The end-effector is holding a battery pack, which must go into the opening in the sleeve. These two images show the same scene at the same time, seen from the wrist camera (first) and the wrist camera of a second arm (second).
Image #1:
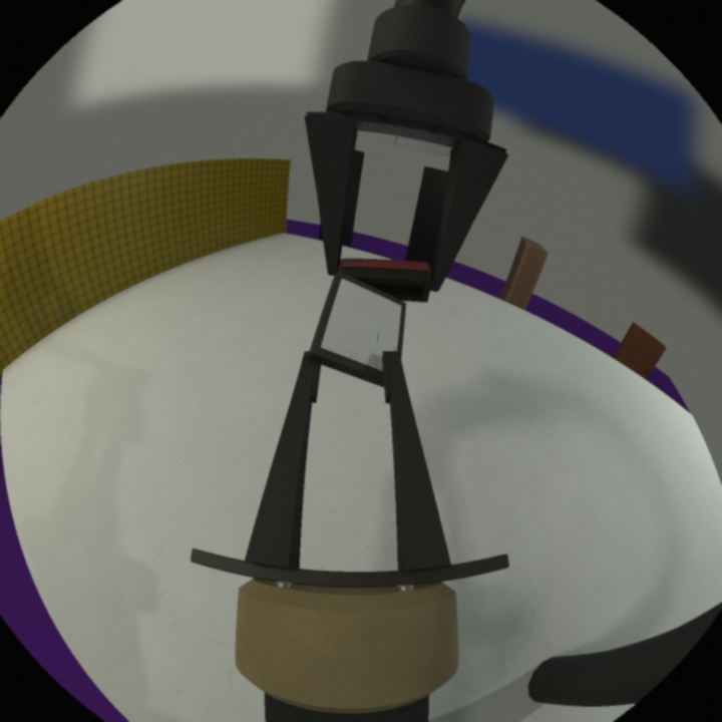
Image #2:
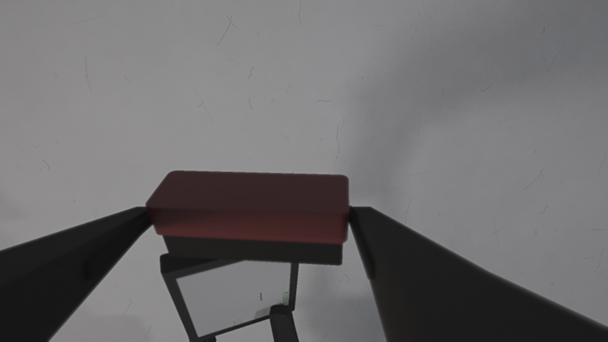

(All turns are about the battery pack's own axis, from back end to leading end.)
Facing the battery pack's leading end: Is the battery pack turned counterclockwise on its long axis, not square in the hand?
Yes
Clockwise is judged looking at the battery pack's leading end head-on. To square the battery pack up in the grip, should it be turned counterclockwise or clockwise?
Clockwise
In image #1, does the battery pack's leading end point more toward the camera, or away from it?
Away
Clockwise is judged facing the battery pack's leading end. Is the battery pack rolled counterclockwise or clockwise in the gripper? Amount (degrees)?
25° counterclockwise
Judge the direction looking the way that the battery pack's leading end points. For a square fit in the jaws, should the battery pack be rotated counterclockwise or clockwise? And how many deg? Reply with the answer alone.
25° counterclockwise
